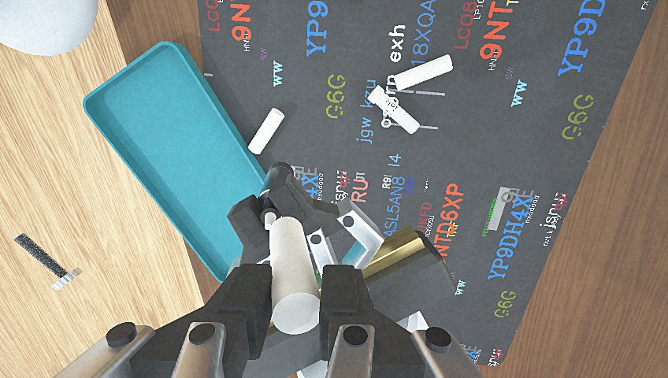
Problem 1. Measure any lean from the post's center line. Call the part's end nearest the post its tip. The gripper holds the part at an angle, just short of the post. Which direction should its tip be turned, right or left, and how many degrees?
Right, 7 degrees
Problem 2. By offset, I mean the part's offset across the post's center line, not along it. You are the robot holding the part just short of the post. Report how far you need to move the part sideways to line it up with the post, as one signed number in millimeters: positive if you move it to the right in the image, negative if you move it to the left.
-7 mm
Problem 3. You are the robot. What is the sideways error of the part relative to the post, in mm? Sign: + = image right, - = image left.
+7 mm
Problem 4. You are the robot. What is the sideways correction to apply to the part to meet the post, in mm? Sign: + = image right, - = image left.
-7 mm
